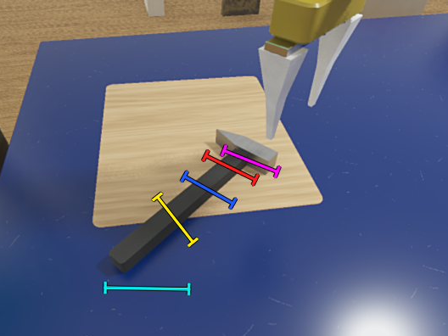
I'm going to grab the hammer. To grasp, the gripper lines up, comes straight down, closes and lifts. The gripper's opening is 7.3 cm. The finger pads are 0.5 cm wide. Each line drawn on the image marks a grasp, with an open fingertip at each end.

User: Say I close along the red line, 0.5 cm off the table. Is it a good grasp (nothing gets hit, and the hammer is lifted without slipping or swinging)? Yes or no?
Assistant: Yes
